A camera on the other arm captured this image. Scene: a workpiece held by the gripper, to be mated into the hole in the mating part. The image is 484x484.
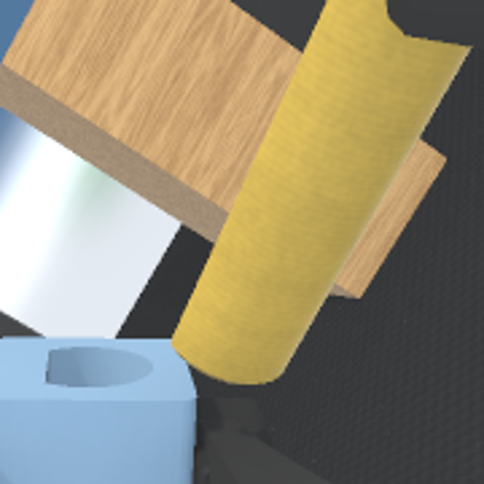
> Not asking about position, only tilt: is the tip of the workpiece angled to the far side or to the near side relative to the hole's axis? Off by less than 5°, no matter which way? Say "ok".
far side
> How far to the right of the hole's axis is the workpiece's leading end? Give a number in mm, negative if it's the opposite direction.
+13.9
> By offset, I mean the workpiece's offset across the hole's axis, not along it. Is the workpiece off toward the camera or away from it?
toward
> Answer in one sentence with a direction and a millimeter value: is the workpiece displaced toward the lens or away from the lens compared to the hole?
It is displaced 6.7 mm toward the lens.
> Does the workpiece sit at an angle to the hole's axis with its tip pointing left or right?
left
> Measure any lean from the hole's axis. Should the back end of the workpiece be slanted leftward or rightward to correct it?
It should be slanted leftward.
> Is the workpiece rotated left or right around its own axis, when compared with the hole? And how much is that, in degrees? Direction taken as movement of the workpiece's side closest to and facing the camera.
24° left
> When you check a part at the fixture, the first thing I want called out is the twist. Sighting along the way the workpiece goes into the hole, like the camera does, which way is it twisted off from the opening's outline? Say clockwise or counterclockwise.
clockwise
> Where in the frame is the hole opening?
[87, 365]
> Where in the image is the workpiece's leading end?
[220, 345]
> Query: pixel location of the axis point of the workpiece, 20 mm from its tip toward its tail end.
[311, 166]
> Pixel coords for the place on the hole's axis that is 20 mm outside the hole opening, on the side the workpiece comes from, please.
[88, 177]
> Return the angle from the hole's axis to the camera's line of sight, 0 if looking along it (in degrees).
72
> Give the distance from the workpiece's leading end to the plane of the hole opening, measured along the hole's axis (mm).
4.7
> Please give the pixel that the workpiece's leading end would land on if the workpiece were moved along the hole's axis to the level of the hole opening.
[217, 389]
